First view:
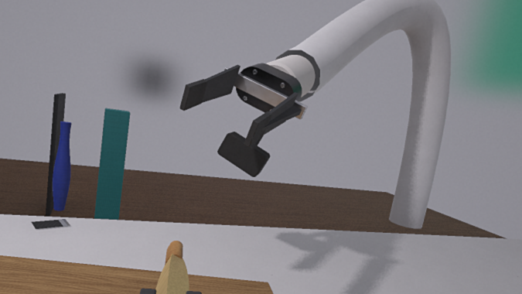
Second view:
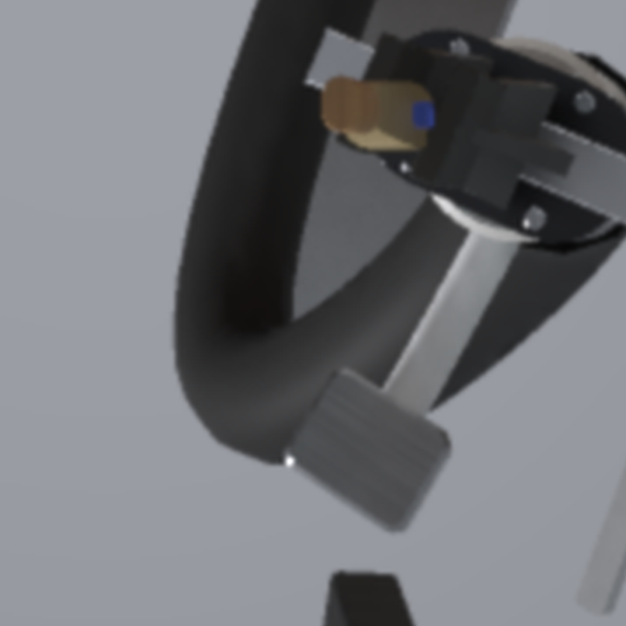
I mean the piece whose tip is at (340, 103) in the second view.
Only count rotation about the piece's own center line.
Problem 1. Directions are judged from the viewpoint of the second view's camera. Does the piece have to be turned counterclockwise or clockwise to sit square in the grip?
clockwise
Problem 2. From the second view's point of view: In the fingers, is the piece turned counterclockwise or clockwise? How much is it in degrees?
25 deg counterclockwise
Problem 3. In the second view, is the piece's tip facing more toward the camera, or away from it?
toward
